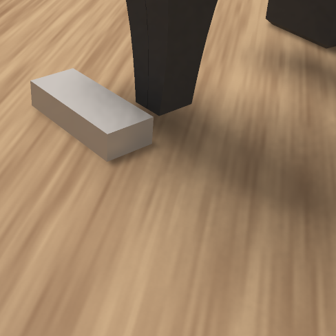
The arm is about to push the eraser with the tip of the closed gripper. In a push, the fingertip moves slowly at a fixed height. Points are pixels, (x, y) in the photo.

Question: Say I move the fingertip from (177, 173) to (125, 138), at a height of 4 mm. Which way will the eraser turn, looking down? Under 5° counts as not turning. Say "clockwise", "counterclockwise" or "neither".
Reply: neither
